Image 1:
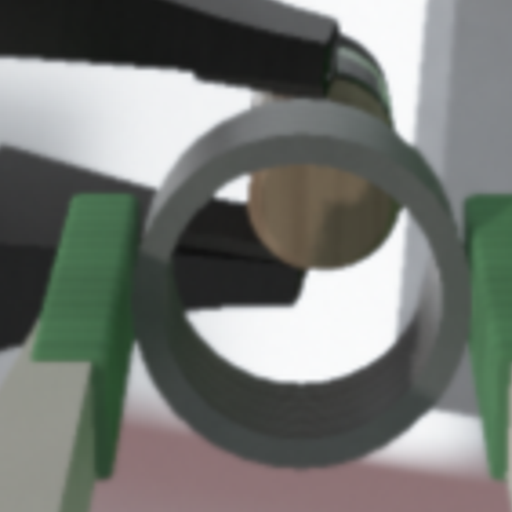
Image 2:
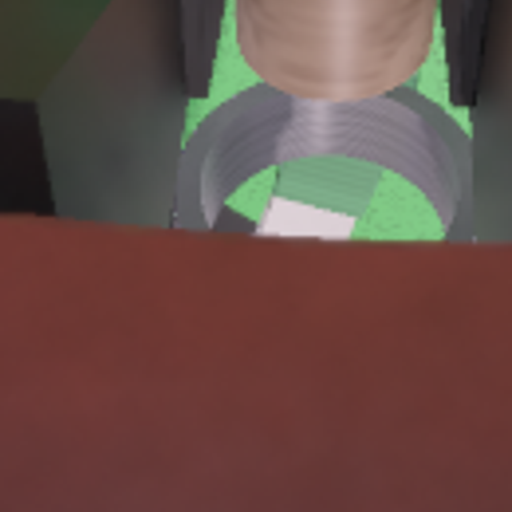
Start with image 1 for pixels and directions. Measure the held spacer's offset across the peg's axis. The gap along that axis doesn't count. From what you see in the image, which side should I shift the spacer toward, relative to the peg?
The right

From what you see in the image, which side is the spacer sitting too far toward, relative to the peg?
The left

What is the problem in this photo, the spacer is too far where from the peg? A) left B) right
A
